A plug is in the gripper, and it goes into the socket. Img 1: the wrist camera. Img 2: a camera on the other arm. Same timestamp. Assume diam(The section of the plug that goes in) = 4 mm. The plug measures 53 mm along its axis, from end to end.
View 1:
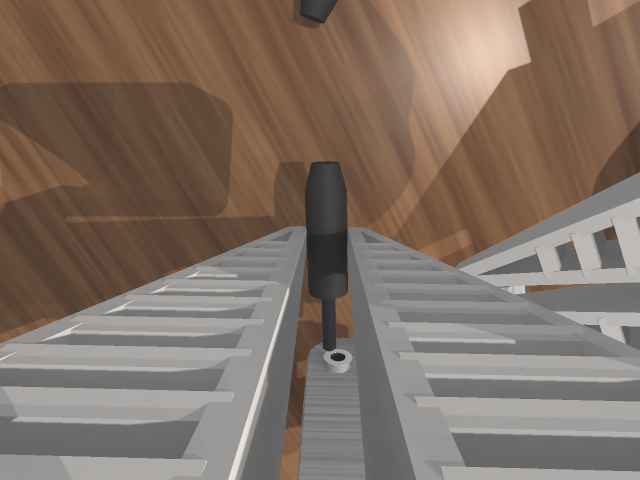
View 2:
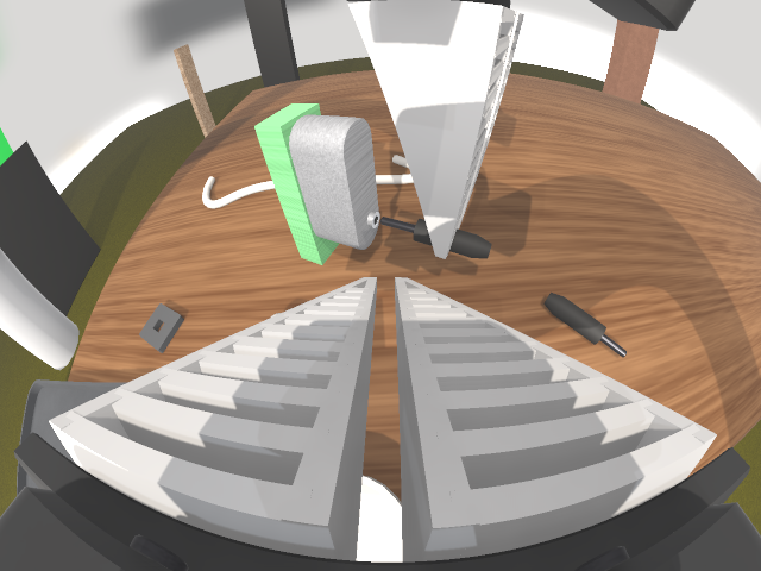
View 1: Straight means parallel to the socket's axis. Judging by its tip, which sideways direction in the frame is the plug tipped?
Right
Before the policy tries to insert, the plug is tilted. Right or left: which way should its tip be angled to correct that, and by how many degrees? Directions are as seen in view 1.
Left, 2 degrees
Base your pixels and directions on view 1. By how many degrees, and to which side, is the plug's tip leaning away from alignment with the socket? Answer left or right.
2 degrees, right
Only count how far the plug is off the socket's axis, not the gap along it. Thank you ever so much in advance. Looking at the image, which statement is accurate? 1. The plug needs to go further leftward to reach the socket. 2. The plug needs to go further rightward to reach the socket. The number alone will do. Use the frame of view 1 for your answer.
2
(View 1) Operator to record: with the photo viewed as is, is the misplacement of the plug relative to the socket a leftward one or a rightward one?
Leftward
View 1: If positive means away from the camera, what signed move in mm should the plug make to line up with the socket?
-1.4 mm
